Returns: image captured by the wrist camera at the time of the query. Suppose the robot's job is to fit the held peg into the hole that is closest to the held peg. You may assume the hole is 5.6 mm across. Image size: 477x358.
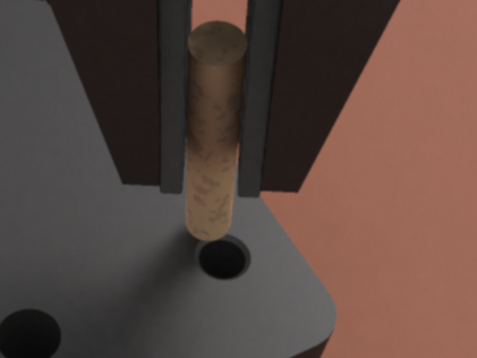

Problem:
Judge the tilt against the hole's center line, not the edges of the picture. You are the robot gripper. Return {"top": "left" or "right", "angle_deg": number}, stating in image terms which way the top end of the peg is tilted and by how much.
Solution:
{"top": "left", "angle_deg": 4.1}

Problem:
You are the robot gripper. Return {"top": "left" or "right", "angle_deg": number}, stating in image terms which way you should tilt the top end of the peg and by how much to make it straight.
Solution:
{"top": "right", "angle_deg": 4.1}

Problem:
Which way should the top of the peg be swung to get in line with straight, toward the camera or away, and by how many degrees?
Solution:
Away from the camera, 5.2°

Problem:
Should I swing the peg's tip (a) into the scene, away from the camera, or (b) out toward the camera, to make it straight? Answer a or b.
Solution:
b

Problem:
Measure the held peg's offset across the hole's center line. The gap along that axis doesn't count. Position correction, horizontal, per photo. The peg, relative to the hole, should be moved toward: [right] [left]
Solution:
Right

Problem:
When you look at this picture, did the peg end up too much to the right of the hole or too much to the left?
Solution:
left

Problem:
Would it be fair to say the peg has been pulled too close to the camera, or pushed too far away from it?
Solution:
pushed

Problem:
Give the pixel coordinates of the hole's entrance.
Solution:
(222, 256)

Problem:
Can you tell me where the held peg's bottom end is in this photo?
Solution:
(208, 221)

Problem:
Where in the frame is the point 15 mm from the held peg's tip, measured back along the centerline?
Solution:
(212, 142)

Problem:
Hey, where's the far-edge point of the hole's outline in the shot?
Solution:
(226, 237)

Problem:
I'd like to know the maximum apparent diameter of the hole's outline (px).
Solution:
48

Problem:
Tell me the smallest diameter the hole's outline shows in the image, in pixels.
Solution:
39

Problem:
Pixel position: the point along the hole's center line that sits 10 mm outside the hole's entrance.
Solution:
(234, 203)

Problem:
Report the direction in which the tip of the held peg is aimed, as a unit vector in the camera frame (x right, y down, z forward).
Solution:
[0.00, 0.43, 0.90]

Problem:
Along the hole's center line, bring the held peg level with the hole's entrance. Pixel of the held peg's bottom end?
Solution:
(206, 231)
